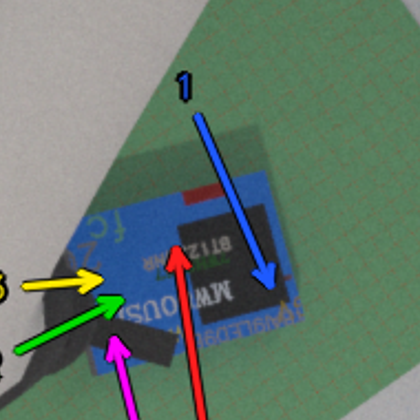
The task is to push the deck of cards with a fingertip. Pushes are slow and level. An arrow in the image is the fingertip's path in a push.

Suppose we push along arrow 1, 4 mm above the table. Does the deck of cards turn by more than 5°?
Yes.
